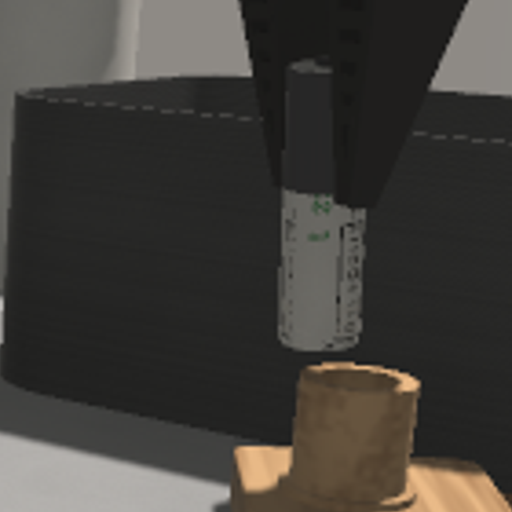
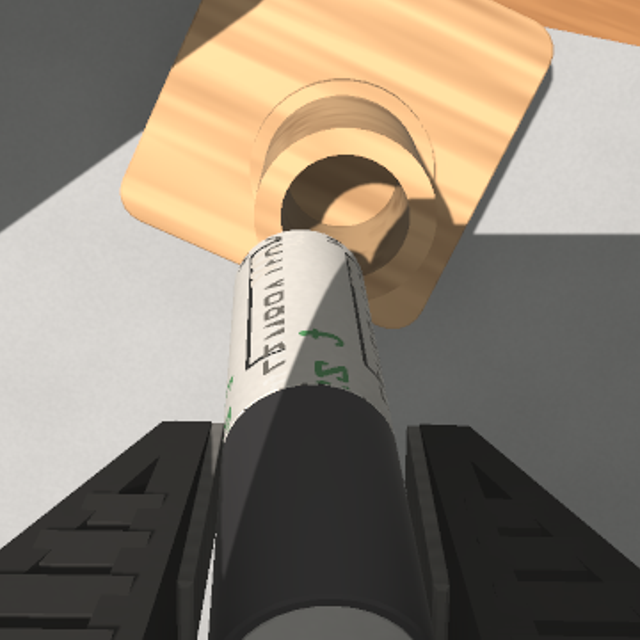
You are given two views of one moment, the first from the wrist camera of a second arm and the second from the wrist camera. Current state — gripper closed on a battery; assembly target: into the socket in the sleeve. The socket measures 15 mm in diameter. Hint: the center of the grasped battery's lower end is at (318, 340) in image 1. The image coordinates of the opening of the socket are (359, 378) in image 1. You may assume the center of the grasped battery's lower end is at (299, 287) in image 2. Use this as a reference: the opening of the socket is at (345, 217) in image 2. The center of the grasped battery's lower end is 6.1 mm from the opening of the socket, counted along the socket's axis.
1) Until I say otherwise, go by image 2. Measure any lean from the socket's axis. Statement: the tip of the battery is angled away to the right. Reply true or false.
false

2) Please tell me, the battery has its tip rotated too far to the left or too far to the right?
Too far to the left.

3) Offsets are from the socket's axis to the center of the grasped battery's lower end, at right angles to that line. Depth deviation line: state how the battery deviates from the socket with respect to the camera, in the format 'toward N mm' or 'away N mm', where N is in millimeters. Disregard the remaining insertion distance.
away 6.1 mm

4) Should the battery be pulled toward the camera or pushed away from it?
pulled

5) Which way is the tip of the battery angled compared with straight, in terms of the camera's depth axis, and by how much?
Toward the camera, 6°
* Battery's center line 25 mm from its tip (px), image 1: (323, 207)
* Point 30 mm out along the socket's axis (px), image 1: (378, 214)
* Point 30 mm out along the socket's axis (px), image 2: (353, 327)
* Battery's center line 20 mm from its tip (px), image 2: (305, 395)
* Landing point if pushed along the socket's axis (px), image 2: (300, 267)
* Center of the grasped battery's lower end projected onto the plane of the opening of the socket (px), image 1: (314, 372)
